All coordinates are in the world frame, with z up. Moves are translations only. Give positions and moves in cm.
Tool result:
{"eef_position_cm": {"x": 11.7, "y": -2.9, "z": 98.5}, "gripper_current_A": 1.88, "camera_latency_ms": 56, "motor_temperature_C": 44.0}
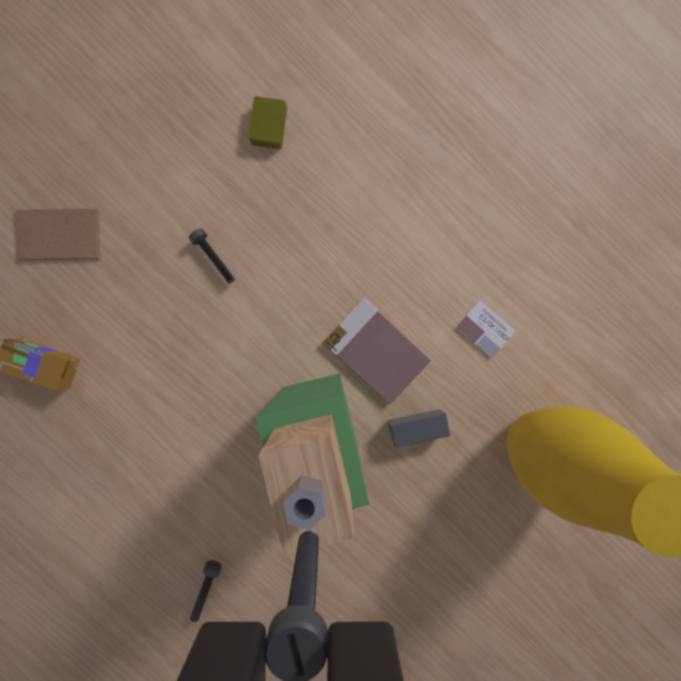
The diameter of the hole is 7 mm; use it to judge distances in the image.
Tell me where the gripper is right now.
{"x": 11.7, "y": -2.9, "z": 98.5}
